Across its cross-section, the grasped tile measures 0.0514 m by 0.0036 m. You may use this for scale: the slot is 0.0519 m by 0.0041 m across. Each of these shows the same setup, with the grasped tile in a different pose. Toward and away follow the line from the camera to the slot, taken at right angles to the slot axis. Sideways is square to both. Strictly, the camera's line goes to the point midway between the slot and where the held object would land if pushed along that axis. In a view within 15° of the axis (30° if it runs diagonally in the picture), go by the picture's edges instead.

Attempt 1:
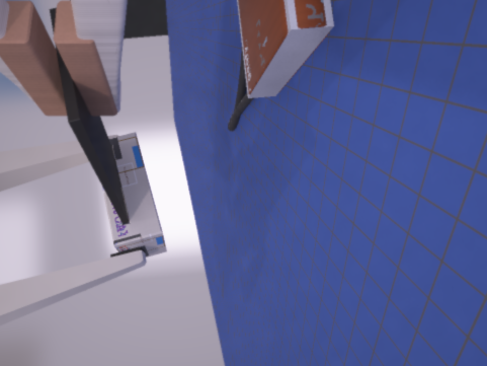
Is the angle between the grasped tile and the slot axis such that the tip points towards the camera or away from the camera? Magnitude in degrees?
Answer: 0°

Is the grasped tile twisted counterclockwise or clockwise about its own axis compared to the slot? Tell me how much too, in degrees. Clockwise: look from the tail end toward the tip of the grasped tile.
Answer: 0°
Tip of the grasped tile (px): (116, 182)
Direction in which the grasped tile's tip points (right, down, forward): [0.04, 0.42, 0.91]

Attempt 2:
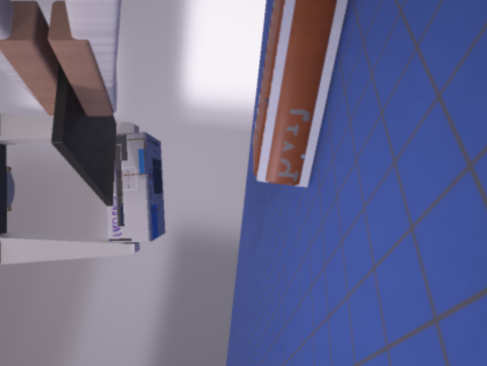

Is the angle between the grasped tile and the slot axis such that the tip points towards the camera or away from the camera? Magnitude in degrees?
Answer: Away, 10°

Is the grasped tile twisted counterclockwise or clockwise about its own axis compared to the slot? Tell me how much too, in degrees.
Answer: Clockwise, 1°
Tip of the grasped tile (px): (111, 164)
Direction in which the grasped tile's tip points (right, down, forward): [0.00, 0.26, 0.97]

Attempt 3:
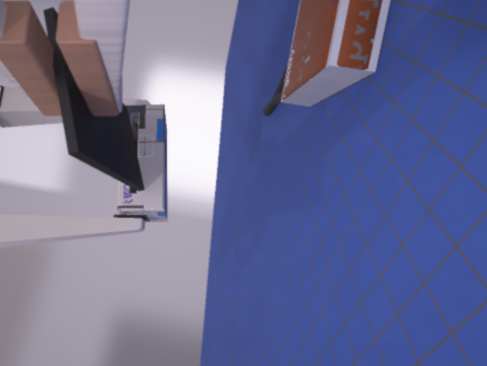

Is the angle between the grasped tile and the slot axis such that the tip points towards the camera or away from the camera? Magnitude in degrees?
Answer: Away, 5°

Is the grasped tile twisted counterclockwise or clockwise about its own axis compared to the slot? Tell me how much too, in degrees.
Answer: Counterclockwise, 12°
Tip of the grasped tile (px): (133, 149)
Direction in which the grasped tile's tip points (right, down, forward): [0.15, 0.13, 0.98]

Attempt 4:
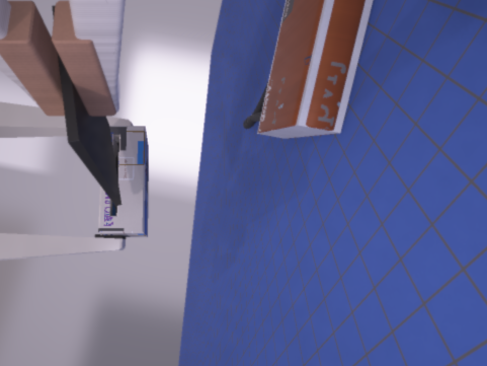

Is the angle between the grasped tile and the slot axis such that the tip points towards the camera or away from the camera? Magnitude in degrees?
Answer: Towards, 3°

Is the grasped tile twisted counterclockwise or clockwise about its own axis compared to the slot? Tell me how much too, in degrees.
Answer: Counterclockwise, 11°
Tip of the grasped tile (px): (112, 164)
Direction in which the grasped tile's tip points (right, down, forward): [0.00, 0.26, 0.97]
